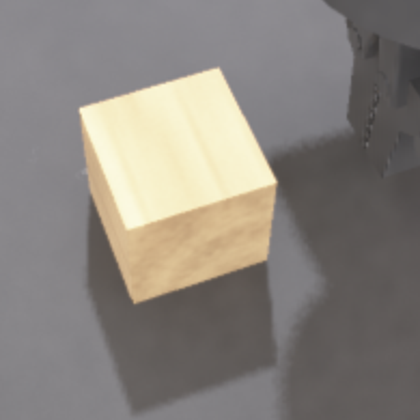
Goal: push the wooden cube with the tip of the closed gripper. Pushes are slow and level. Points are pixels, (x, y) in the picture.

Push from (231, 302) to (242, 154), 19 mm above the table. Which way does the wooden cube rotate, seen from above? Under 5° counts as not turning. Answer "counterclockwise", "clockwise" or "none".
counterclockwise
